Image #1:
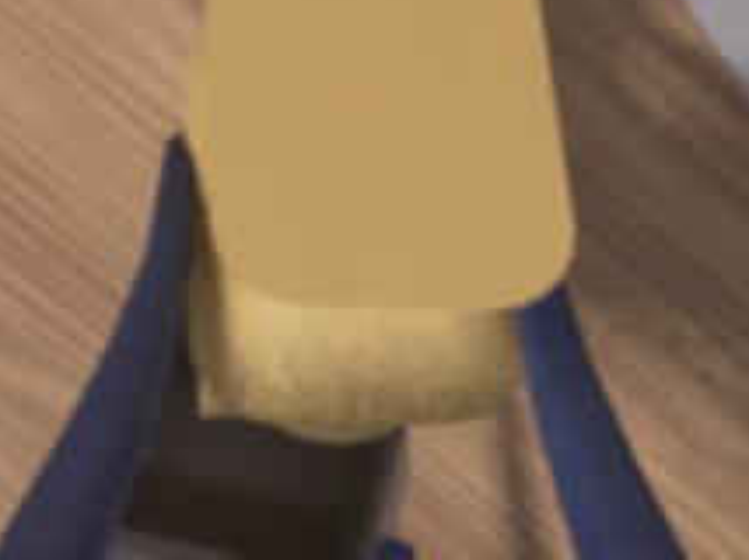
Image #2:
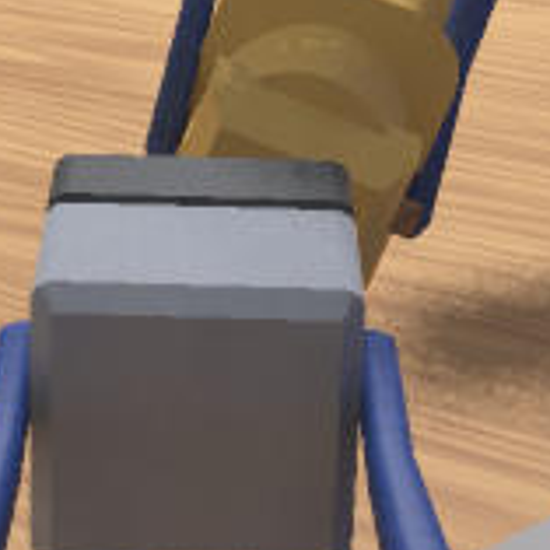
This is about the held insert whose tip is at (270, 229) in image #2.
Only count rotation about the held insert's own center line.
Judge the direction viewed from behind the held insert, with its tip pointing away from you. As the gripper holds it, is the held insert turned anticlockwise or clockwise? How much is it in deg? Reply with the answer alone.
5° anticlockwise
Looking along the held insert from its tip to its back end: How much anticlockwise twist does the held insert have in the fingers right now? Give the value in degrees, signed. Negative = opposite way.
-5
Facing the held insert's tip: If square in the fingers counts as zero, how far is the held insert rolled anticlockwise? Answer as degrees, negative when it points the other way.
-5
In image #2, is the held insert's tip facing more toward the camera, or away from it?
toward
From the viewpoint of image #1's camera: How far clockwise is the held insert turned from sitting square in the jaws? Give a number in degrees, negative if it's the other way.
-5
